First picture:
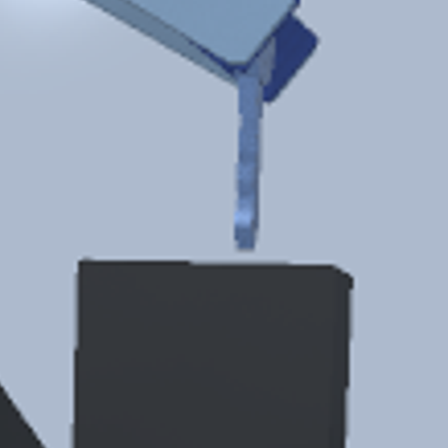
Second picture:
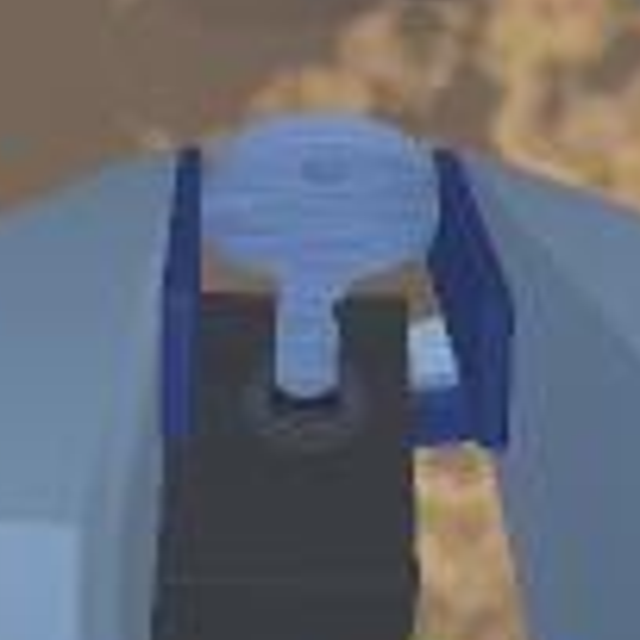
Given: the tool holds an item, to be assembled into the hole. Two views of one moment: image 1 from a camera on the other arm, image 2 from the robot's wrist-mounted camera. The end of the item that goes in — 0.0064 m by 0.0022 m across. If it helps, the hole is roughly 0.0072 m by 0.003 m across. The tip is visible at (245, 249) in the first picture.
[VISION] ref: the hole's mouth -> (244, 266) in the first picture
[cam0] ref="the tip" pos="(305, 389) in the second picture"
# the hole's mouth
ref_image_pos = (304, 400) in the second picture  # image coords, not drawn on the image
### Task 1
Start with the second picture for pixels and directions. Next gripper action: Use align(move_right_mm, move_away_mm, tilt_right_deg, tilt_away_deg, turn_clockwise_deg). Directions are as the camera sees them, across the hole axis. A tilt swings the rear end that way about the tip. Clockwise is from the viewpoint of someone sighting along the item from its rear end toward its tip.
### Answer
align(0.0, 0.0, 0, 0, 0)
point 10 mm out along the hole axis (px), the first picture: (247, 191)
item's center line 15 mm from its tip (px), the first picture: (249, 137)
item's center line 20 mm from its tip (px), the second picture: (313, 279)
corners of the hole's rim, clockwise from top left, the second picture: (269, 386), (340, 388), (340, 414), (269, 412)
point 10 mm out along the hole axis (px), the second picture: (308, 348)
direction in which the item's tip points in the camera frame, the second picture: [0.00, 0.62, 0.78]
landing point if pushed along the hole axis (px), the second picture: (304, 400)
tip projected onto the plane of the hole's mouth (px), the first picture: (244, 266)
